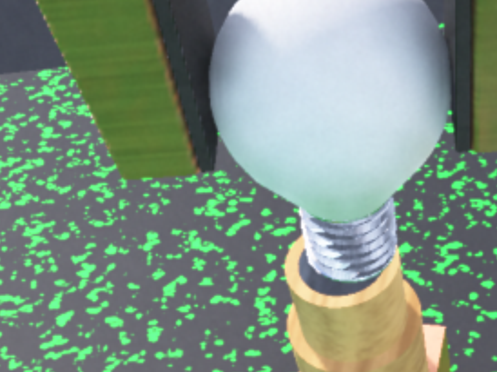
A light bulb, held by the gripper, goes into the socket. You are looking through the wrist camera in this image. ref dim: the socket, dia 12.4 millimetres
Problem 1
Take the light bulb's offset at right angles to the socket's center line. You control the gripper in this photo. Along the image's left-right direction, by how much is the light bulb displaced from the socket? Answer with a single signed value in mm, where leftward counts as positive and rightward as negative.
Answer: -1.7 mm
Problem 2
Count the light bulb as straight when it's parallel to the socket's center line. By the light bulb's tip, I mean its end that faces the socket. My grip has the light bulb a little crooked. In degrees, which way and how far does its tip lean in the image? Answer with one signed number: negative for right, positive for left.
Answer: 2°
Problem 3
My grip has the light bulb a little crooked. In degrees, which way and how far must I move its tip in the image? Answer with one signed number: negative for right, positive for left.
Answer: -2°
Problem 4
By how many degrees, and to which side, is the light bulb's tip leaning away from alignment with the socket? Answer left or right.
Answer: 2 degrees, left
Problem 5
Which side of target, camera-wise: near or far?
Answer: Near.
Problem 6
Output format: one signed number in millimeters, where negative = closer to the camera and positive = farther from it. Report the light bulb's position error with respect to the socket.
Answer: -4.3
